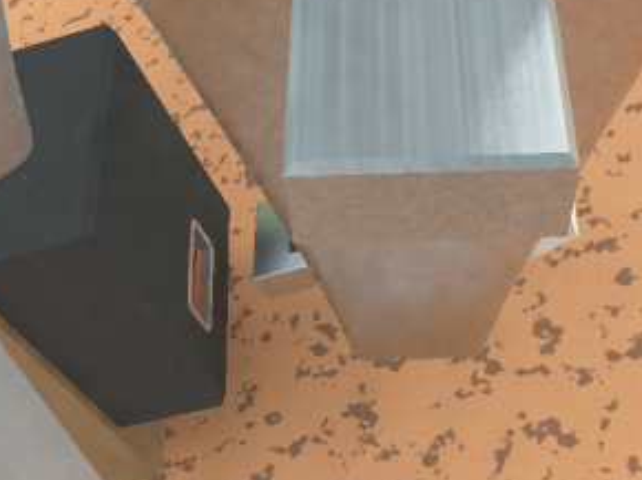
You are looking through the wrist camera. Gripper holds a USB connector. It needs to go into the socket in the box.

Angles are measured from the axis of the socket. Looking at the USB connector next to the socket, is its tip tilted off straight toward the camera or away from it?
Its tip is tilted off away from the camera.
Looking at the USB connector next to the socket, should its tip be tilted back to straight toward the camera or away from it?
Its tip should be tilted back toward the camera.
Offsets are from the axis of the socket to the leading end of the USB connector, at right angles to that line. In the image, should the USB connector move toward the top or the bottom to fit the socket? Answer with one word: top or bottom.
bottom
